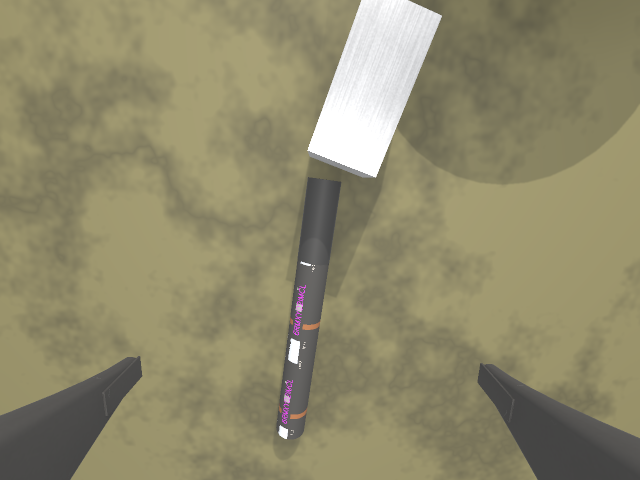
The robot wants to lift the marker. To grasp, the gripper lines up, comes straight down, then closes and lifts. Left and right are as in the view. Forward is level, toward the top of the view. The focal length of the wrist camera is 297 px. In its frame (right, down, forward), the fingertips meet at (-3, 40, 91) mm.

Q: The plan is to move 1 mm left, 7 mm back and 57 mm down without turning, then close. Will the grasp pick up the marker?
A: No.

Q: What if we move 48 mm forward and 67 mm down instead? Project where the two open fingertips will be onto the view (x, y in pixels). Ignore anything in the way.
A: (207, 193) and (417, 199)

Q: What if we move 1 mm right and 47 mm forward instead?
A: (122, 209) and (500, 220)

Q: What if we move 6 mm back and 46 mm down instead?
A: (201, 316) and (424, 320)

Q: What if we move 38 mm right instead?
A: (268, 365) and (601, 371)

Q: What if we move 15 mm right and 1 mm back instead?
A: (190, 369) and (525, 375)

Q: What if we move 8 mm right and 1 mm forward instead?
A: (168, 363) and (505, 369)

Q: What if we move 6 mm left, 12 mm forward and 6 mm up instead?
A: (102, 342) and (475, 349)
